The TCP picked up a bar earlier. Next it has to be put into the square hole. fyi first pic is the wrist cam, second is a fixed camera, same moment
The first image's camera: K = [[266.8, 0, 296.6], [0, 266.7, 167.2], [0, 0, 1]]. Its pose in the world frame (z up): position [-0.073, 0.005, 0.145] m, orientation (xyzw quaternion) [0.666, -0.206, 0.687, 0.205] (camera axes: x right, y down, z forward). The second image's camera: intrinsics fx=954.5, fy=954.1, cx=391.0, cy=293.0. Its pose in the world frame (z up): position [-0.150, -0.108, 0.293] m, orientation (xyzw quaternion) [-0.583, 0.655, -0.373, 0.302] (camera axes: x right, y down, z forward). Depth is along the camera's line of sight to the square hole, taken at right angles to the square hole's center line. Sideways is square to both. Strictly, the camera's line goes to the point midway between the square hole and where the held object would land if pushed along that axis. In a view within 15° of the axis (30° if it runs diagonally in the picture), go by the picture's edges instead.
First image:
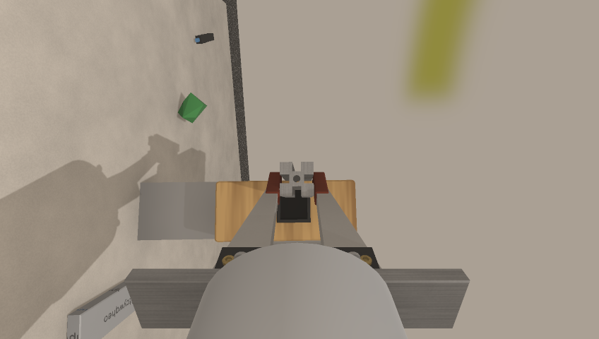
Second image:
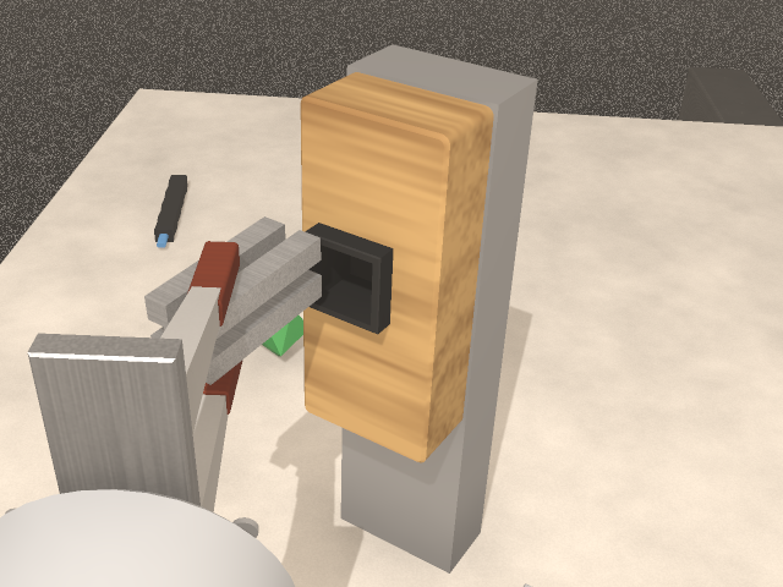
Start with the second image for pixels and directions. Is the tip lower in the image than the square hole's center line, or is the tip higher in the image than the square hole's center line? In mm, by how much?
14.3 mm higher

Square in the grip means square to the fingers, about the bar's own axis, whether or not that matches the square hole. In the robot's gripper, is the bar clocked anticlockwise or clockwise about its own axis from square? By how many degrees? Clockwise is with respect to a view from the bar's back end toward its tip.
0°

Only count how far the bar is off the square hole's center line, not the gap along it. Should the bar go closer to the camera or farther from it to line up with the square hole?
Closer

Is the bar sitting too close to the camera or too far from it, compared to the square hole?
Too far
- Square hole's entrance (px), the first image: [293, 205]
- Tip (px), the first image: [298, 184]
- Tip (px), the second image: [293, 256]
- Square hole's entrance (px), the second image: [341, 283]
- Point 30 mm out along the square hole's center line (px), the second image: [275, 333]
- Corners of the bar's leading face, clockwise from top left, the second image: [264, 216], [320, 237], [322, 296], [268, 273]
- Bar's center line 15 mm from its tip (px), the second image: [260, 280]
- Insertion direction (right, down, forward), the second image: [0.53, -0.44, 0.72]
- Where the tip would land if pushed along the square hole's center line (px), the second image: [295, 255]
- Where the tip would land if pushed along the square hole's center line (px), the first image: [298, 184]
